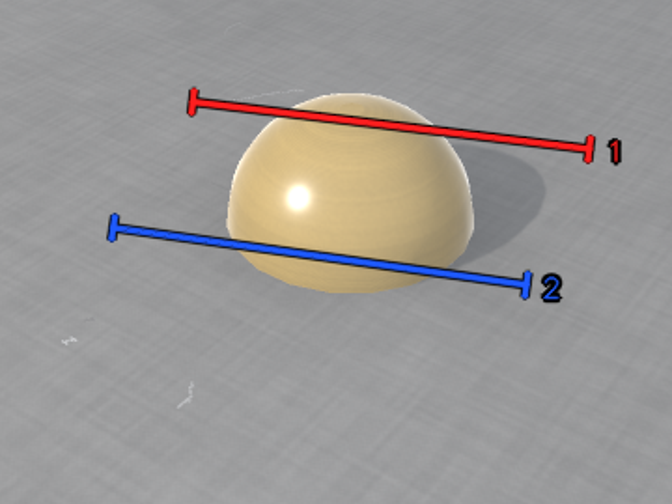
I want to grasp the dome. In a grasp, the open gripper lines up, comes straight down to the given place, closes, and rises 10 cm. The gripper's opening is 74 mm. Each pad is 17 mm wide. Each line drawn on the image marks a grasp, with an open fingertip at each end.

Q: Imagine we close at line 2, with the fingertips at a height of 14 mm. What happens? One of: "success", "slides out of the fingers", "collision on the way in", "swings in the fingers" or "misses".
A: misses
